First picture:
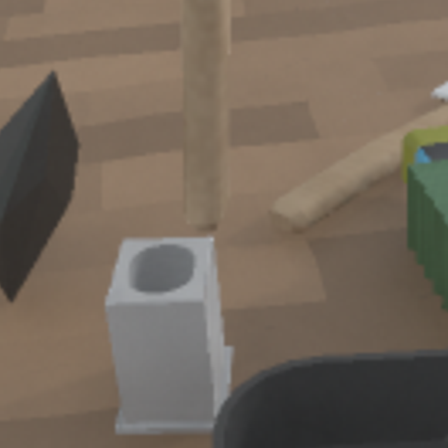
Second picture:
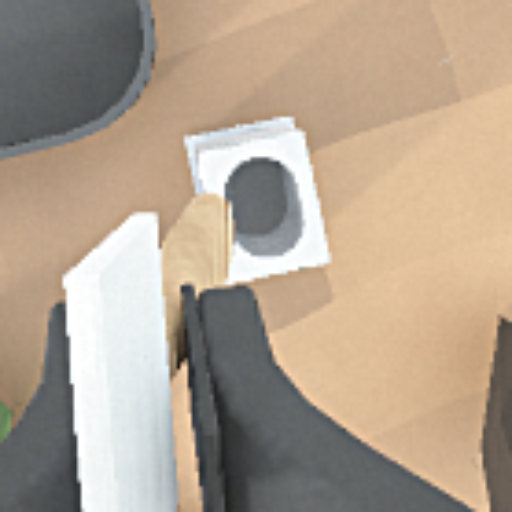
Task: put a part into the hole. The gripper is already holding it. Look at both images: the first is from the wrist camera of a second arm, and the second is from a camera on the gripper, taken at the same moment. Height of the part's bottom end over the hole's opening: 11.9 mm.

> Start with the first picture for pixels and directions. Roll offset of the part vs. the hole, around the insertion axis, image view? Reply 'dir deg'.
cw 7.1
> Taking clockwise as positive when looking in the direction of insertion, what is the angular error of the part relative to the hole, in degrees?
7.1°
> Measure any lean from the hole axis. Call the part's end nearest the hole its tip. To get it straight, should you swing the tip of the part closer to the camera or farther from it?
closer
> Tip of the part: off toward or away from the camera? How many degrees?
Away, 2.0°
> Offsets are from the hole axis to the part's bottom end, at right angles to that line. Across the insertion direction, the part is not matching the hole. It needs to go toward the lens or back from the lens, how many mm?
Back from the lens, 1.6 mm.
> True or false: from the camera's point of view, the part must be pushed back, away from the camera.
True
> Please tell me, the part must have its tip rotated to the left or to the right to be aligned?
To the right.
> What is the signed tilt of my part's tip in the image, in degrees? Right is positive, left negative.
-5.0°
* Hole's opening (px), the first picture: (161, 268)
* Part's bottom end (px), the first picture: (206, 223)
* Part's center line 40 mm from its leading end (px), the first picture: (206, 66)
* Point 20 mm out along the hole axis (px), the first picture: (151, 195)
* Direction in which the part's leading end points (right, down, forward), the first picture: [-0.01, 0.86, 0.51]
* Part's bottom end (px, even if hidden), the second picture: (211, 227)
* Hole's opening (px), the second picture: (264, 207)
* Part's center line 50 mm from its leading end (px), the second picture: (194, 266)
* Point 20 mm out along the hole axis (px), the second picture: (273, 218)
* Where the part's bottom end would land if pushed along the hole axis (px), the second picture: (209, 220)
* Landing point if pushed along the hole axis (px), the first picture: (210, 265)
